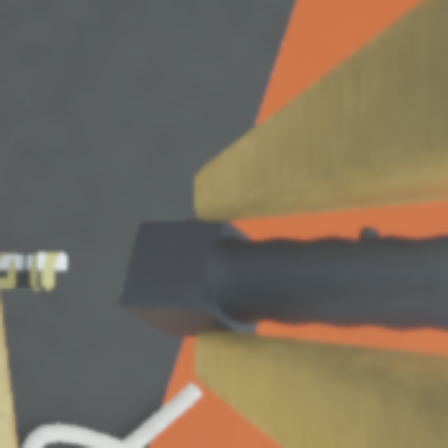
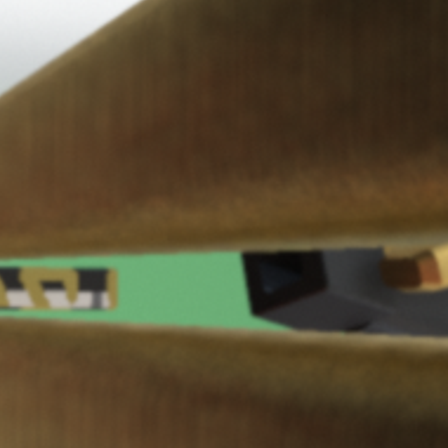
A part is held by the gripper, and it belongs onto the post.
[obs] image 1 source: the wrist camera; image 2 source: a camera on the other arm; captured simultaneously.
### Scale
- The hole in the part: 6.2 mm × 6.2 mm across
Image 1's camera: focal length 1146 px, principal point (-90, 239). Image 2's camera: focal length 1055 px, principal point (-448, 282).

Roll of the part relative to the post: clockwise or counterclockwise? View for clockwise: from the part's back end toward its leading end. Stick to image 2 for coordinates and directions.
clockwise

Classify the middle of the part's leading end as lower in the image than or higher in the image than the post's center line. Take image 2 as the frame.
higher

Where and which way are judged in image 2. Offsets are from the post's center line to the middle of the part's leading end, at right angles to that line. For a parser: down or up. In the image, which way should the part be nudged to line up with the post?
down

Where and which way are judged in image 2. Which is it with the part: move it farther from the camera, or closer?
Move it farther from the camera, 1 mm.

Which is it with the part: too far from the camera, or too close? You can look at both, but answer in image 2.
Too close to the camera, 1 mm.

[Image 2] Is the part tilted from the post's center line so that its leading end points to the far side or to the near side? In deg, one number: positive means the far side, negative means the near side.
0

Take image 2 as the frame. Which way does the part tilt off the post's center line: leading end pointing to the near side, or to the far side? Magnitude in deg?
0°

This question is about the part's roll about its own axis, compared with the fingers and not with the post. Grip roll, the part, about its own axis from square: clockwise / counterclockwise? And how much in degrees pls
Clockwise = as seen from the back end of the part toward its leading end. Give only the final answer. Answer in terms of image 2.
clockwise, 22°

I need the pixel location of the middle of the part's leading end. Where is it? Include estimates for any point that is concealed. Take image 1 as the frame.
(154, 279)

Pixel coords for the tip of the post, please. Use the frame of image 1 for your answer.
(51, 271)

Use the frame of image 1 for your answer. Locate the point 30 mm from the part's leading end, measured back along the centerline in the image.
(367, 282)

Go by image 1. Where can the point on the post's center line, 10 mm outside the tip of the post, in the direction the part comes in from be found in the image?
(88, 271)

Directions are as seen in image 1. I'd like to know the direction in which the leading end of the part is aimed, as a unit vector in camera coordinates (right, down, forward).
[-0.64, 0.01, 0.76]

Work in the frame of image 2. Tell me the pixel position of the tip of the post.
(101, 288)

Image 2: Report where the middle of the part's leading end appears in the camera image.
(280, 266)

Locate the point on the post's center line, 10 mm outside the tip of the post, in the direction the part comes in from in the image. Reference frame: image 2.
(160, 289)

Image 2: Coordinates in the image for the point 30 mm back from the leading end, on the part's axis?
(431, 317)

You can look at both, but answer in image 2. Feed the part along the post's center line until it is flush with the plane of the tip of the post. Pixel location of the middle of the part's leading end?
(107, 264)

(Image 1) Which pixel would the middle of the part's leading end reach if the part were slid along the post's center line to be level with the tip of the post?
(33, 278)

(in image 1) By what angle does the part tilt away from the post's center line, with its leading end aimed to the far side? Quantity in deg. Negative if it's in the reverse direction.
-14
